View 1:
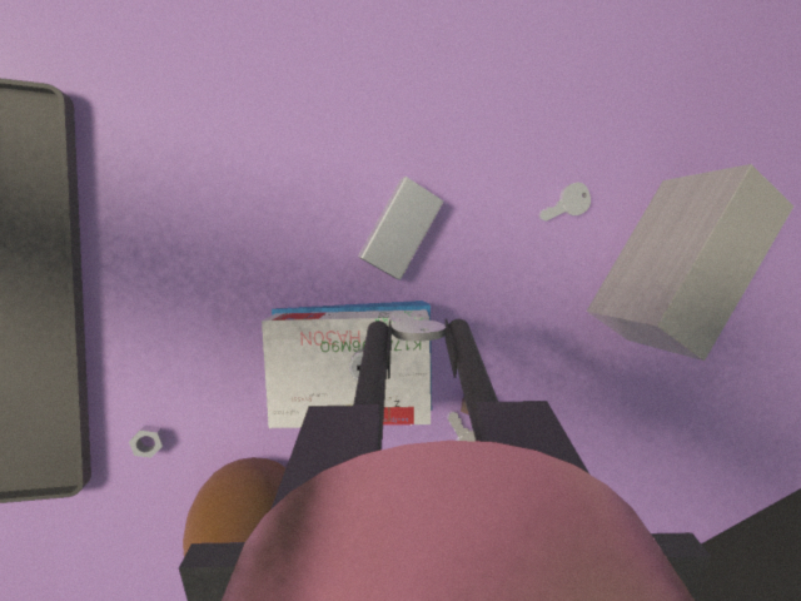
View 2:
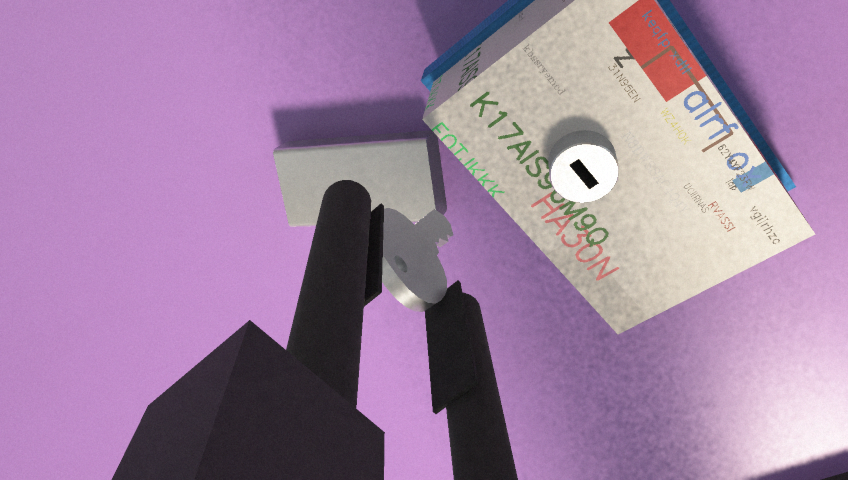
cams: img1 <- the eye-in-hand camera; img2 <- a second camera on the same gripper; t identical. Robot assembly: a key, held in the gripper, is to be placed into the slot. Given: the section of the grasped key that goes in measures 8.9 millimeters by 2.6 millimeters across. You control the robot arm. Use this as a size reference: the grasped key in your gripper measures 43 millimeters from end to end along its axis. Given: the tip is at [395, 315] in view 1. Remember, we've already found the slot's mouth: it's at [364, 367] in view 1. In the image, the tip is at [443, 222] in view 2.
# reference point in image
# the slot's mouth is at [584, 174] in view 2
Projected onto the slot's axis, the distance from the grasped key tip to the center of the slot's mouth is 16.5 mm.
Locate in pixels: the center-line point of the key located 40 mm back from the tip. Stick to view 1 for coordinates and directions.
[425, 334]

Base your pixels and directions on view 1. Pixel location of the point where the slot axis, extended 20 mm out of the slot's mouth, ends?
[361, 378]

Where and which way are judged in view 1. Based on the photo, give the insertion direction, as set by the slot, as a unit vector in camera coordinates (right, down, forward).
[0.00, -0.13, 0.99]

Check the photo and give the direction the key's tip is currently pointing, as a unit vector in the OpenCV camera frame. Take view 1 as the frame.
[-0.34, -0.18, 0.92]

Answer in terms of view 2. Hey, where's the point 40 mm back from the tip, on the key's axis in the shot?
[392, 270]

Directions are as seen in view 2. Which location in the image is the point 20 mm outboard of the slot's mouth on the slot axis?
[590, 213]

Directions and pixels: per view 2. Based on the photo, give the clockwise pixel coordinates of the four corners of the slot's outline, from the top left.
[568, 164], [578, 158], [599, 183], [589, 189]

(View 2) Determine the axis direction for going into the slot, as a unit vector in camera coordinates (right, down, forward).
[0.12, -0.55, 0.83]

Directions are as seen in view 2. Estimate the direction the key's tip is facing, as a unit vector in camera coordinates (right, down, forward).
[0.29, -0.26, 0.92]

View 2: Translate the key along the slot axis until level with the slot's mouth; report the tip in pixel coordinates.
[449, 191]

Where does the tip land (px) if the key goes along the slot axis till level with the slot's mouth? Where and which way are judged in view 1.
[395, 310]

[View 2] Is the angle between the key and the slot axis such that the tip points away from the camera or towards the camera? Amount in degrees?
Away, 18°

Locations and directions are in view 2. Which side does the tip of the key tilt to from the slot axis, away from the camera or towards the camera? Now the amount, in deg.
Away, 18°

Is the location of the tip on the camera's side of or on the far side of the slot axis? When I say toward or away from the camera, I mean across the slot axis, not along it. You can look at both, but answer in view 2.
Far side

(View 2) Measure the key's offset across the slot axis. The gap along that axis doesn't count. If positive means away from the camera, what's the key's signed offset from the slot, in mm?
+5 mm

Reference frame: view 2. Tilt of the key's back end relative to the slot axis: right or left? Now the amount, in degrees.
Left, 9°

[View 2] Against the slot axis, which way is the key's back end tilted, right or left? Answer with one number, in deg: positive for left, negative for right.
9
